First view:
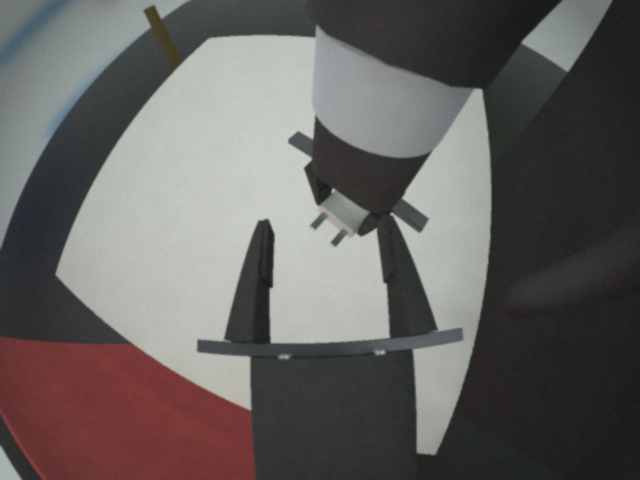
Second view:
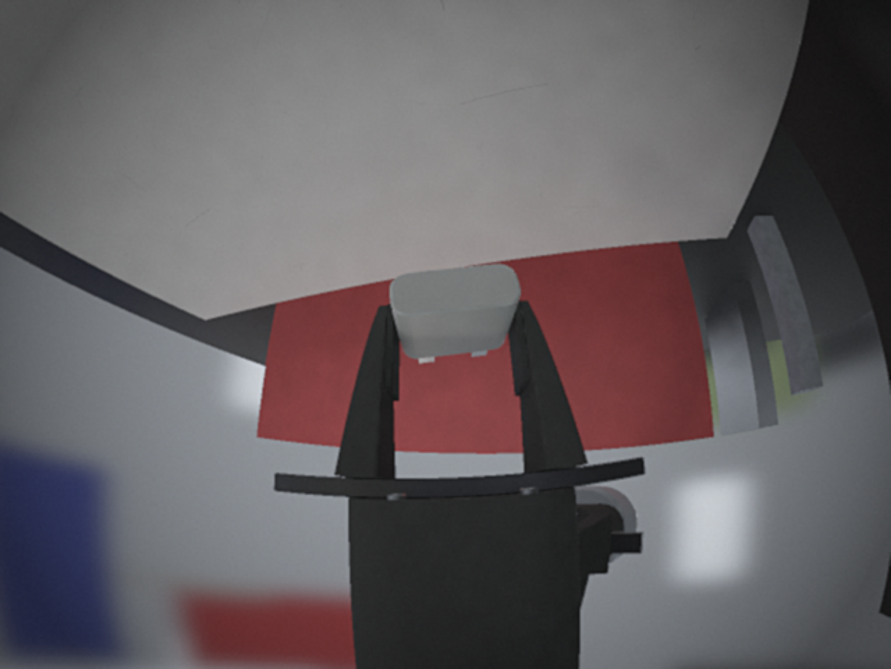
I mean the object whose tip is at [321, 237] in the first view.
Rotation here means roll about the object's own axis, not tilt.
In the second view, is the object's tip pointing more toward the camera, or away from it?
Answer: away

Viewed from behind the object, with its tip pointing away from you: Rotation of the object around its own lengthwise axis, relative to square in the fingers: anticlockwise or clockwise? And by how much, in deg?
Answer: 6° anticlockwise

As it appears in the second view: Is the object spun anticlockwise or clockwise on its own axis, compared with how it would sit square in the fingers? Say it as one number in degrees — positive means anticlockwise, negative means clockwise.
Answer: 6

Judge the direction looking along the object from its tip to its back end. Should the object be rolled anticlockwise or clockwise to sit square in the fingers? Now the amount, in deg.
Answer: 6° anticlockwise
